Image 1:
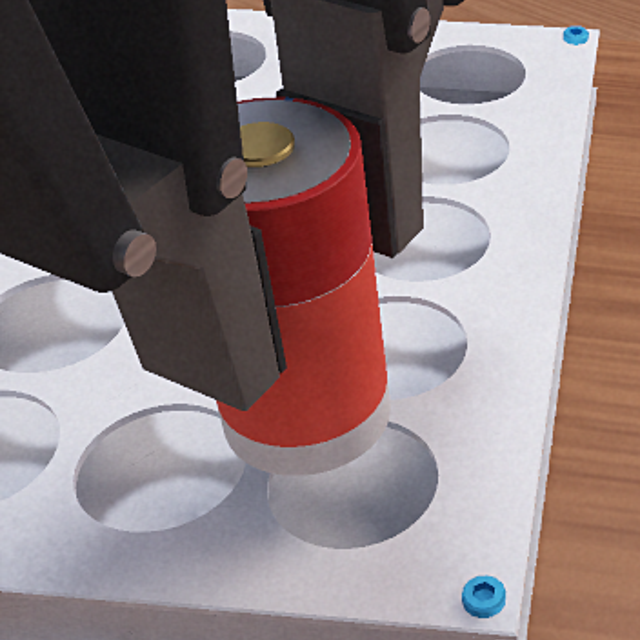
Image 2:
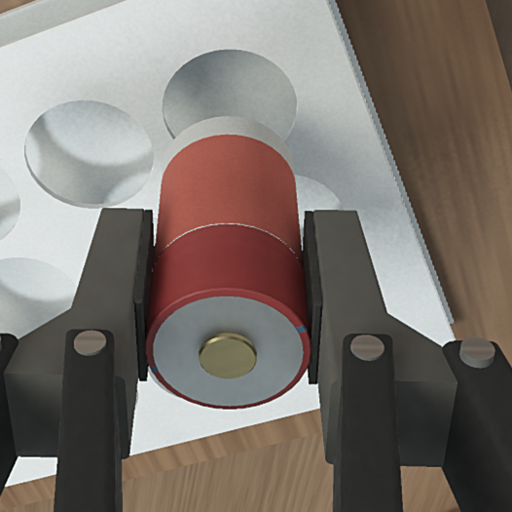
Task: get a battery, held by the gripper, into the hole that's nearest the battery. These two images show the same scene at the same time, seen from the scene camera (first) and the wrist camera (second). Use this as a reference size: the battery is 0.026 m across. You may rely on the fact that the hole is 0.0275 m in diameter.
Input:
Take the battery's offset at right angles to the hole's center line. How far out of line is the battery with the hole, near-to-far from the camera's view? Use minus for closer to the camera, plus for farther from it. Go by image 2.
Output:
+7.3 mm
